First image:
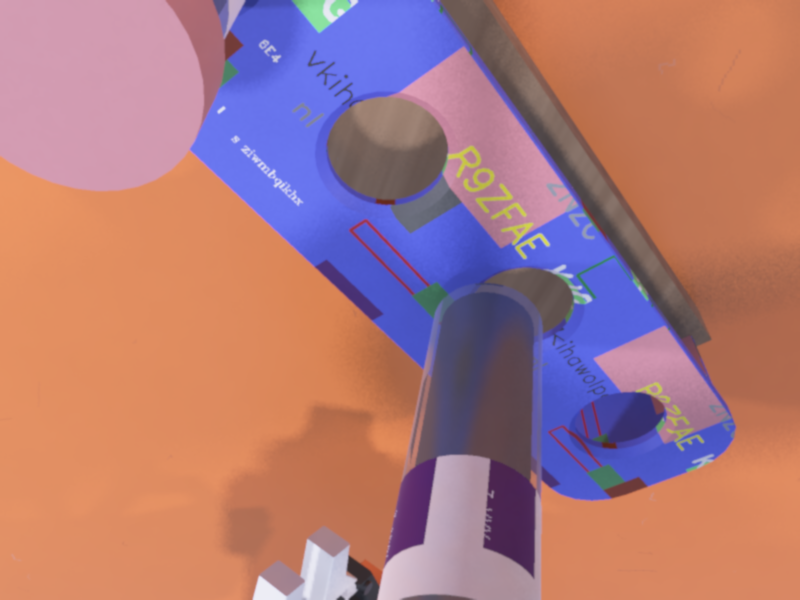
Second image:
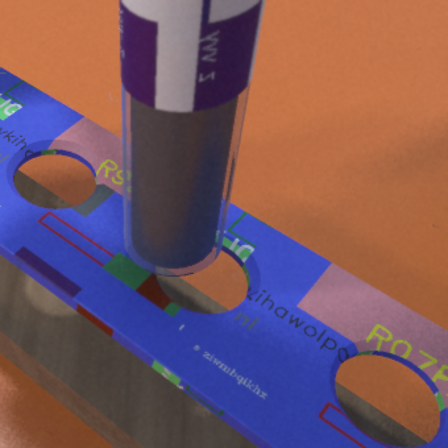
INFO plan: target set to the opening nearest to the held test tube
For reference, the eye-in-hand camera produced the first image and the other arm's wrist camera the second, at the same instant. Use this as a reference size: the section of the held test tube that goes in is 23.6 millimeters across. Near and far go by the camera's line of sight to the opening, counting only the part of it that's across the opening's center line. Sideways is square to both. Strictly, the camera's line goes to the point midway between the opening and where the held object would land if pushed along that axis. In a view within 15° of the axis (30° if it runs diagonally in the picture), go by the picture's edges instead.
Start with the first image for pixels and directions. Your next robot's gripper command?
Tilt the held test tube's back end 7° to the right and 5° away from the viewer, pivoting on its tip. Move the held test tube 8 mm to the right and 6 mm away from the viewer. Then slide it straight in.
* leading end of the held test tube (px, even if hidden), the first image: (487, 323)
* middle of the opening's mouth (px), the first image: (522, 313)
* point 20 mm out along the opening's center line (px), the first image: (533, 377)
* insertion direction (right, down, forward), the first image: [0.02, -0.65, 0.76]
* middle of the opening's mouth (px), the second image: (204, 269)
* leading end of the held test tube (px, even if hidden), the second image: (172, 241)
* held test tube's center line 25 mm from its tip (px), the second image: (178, 164)
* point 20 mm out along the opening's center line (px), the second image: (226, 217)
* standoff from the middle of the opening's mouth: 8 mm
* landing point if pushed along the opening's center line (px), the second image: (166, 261)
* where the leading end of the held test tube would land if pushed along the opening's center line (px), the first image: (485, 299)
